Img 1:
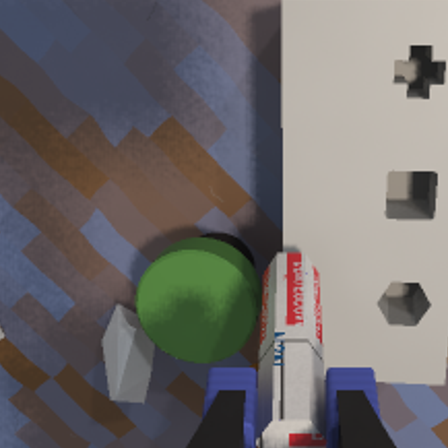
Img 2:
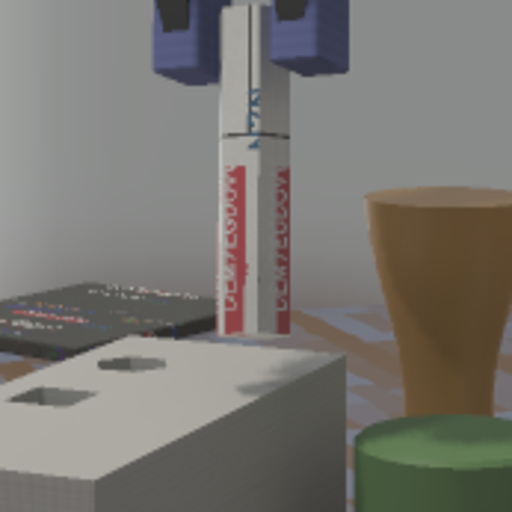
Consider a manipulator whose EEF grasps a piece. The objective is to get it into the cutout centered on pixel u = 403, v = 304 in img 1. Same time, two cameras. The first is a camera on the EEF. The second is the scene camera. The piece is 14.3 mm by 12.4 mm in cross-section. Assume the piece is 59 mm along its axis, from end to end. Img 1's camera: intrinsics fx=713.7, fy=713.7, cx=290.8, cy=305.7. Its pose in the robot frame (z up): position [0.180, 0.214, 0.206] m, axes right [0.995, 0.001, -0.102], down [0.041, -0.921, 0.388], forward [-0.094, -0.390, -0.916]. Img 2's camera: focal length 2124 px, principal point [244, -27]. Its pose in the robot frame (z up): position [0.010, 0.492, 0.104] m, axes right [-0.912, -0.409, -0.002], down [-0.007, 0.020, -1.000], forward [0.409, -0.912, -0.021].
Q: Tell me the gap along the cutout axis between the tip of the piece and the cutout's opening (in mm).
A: 9.7 mm
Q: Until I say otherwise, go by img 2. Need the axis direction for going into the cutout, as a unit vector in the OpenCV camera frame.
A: [0.00, 1.00, 0.02]
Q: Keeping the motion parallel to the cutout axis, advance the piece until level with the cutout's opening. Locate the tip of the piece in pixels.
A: [253, 390]
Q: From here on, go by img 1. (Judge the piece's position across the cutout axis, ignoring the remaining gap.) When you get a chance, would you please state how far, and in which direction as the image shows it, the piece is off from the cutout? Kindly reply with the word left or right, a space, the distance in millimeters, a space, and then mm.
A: left 30.6 mm
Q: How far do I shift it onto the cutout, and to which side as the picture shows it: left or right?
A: 30.6 mm to the right
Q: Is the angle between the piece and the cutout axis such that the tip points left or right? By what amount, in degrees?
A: left, 6 degrees
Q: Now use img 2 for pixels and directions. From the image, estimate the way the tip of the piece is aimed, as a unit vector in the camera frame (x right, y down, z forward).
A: [-0.01, 0.97, -0.24]
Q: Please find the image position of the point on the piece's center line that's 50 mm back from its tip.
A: [254, 59]
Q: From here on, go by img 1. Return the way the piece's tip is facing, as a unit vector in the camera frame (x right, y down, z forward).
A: [0.00, -0.60, 0.80]
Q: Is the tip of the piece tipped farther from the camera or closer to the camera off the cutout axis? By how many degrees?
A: closer, 14 degrees
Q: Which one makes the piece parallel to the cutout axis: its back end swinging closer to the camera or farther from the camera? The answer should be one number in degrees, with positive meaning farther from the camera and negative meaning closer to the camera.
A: -14
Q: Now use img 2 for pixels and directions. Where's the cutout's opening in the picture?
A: [132, 364]
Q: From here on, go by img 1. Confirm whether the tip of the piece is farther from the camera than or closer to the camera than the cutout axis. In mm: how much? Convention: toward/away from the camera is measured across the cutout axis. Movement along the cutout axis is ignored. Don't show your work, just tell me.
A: closer, 10.4 mm
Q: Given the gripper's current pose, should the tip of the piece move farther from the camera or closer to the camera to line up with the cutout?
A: farther
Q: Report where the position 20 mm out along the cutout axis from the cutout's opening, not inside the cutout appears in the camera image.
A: [407, 335]
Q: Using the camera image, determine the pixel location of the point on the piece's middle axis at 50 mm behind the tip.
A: [291, 410]
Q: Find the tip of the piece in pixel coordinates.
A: [291, 273]
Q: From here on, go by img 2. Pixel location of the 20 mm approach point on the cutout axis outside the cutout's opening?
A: [131, 258]
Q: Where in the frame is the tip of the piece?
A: [253, 335]
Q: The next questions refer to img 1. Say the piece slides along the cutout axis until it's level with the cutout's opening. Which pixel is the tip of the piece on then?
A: [294, 260]
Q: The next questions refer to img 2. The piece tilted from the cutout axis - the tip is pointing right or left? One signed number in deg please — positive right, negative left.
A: -1
